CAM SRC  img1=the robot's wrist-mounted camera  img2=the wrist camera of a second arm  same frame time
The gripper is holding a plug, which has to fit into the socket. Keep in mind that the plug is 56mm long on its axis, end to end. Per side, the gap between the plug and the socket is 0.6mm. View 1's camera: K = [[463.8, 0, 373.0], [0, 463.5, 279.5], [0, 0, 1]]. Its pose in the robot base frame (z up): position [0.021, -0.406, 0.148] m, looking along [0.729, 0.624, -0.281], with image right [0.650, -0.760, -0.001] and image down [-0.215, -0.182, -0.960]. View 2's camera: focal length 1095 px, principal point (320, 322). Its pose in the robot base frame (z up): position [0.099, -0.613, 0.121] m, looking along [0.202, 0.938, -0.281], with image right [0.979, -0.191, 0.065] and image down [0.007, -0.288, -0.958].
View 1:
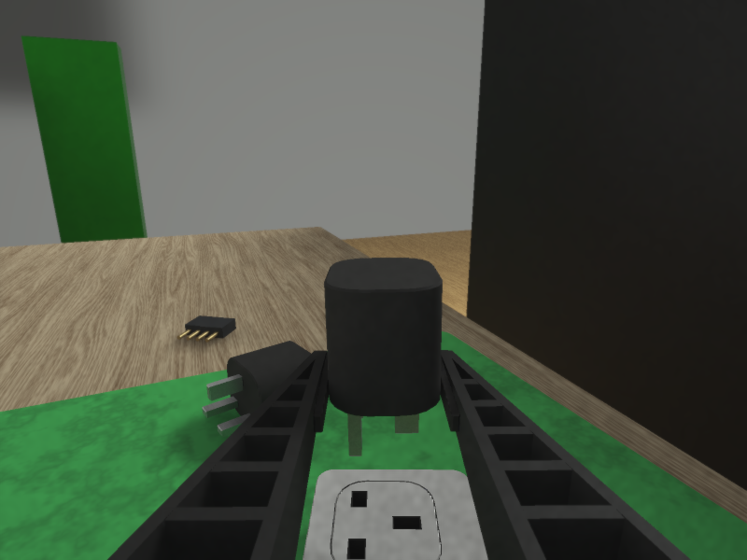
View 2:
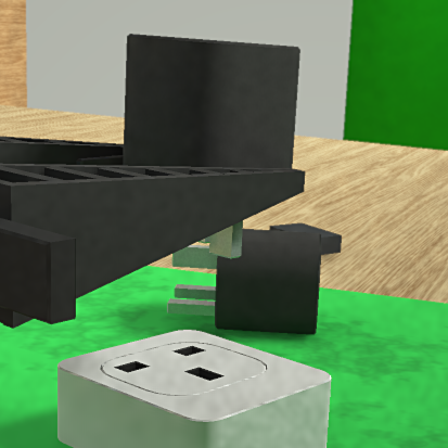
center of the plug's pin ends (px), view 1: (384, 431)
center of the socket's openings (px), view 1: (385, 522)
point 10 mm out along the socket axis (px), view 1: (385, 498)
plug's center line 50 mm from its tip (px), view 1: (382, 290)
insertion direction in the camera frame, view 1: [0.00, 0.96, 0.28]
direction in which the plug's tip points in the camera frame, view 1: [0.02, 0.97, 0.24]
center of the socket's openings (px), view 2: (185, 366)
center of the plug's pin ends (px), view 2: (204, 251)
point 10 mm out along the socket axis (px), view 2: (186, 332)
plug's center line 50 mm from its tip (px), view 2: (214, 64)
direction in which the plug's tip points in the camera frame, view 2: [-0.07, 0.97, 0.24]
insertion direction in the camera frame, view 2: [-0.06, 0.96, 0.28]
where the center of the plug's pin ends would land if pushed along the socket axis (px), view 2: (200, 361)
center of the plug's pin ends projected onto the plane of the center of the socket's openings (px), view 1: (384, 508)
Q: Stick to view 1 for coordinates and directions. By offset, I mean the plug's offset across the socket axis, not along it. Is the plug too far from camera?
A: Yes
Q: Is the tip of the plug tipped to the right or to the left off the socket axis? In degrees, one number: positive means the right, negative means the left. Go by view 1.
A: 1
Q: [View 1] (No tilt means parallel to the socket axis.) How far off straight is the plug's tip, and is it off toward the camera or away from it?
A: 2°, toward the camera
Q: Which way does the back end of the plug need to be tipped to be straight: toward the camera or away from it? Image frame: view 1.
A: The back end needs to be tipped toward the camera.
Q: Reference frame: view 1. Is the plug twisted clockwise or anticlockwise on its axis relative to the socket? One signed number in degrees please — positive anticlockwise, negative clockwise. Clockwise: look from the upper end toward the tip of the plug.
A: 1
